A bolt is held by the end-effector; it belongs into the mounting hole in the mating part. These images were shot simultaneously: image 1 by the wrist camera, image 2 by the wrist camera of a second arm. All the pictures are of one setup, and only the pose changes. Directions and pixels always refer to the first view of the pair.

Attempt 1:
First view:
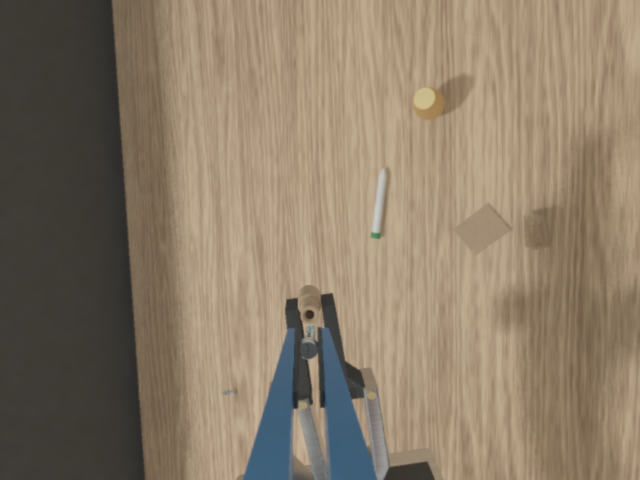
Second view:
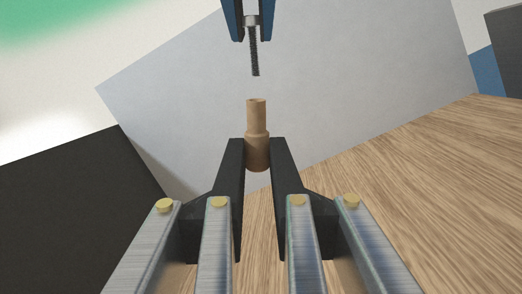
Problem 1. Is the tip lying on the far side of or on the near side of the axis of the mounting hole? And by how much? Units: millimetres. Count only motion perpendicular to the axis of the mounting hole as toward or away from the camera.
2.2 mm to the far side
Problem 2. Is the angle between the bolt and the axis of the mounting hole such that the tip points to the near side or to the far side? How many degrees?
0°
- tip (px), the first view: (311, 328)

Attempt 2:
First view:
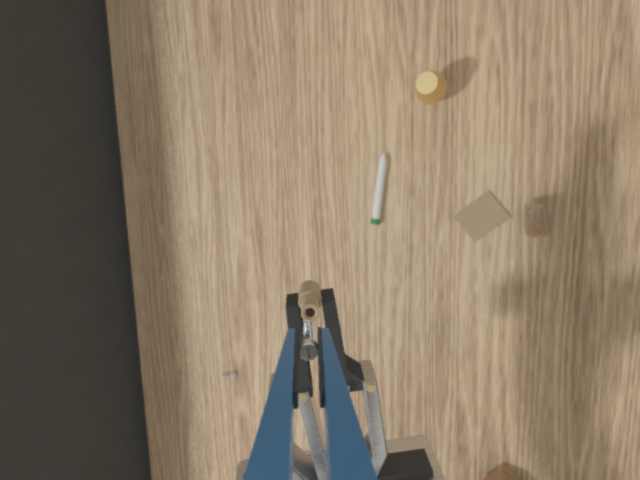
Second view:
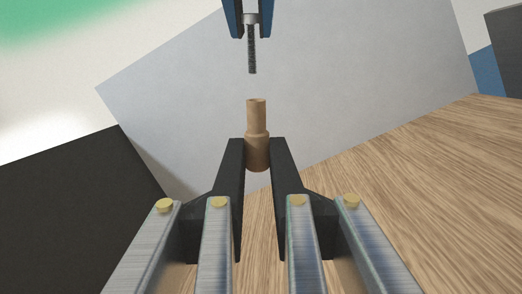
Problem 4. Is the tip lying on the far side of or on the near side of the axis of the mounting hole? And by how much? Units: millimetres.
0.2 mm to the far side
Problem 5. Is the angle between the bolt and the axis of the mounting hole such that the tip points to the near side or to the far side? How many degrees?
4° to the near side
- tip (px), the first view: (307, 323)
